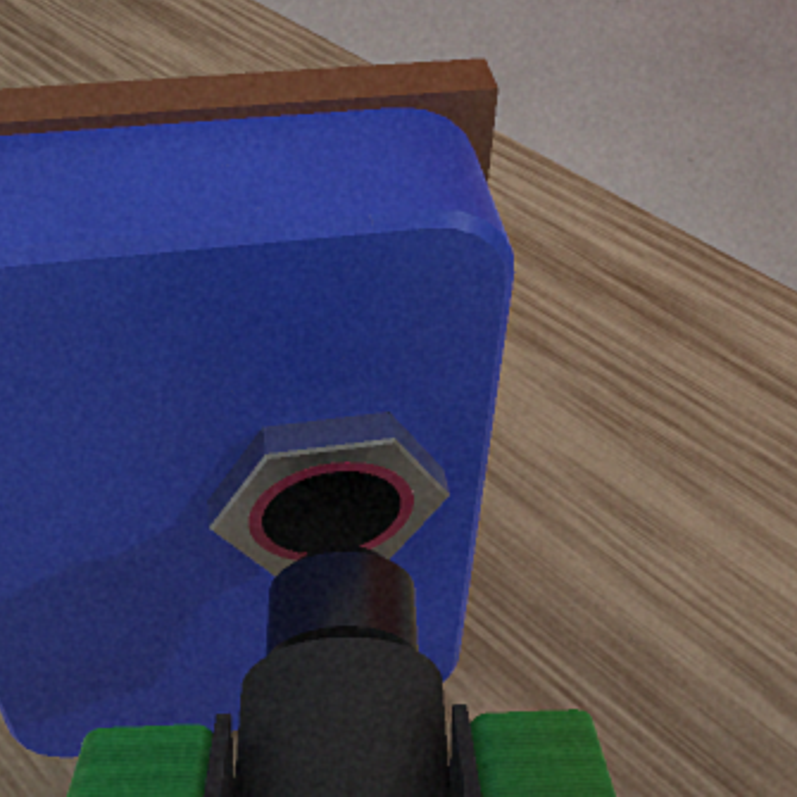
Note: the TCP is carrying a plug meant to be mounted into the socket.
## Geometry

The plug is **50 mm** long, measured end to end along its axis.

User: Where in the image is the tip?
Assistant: [341, 573]
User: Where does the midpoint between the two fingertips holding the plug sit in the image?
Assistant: [342, 786]
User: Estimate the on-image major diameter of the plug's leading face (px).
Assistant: 100 px
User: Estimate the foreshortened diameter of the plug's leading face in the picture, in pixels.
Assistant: 55 px
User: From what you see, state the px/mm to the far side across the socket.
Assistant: 4.6
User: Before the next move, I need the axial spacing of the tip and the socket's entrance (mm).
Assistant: 7.7 mm
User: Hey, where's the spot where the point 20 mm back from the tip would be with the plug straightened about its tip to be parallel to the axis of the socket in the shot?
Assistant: [367, 743]
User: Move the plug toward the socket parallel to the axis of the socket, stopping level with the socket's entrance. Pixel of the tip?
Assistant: [333, 518]
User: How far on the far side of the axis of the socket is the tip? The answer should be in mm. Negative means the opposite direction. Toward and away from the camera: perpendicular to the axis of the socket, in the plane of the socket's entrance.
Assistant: 1.1
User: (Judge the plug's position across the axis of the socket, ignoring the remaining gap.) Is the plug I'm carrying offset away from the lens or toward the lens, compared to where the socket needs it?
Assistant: It's offset away from the lens.
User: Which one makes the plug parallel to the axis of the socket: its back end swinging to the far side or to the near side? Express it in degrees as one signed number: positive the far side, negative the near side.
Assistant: 1
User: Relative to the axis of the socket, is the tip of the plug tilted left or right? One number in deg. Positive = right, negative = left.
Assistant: 7
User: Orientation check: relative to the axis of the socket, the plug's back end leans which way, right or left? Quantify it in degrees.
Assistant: Left, 7 degrees
